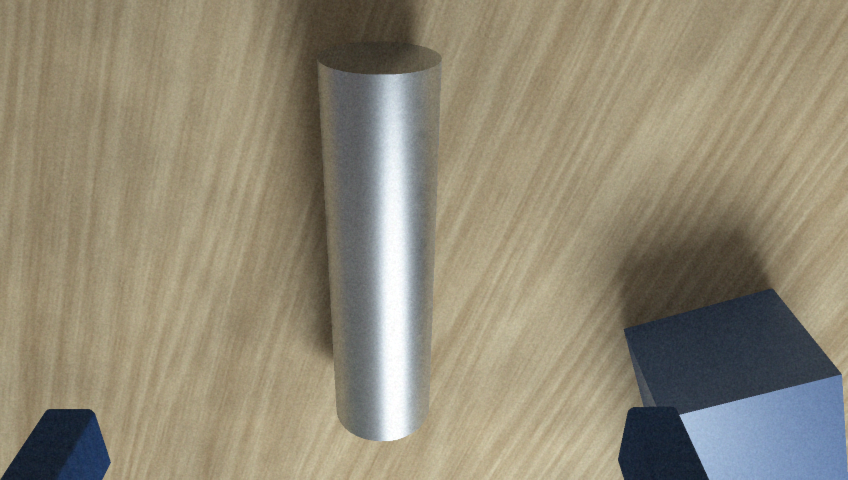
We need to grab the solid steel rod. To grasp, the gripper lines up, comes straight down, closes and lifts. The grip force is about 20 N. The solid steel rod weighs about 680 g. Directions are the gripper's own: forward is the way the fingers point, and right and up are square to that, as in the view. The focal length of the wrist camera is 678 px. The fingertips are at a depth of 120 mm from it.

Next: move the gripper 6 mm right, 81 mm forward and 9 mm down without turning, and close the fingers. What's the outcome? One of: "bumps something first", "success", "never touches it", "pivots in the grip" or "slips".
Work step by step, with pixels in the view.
Open fingertips: (245, 248) and (565, 247)
Their height above the table: 16 mm
Way in: clear.
The fingers overlap it by 15 mm from their tips.
Width at the pads: 30 mm
Once gripped, the pads press on it head-on.
Weight: about 680 g
Center of mass: (381, 257), 3 mm horizontally from the middle of where it's gripped
The pads can hold that.
Answer: success
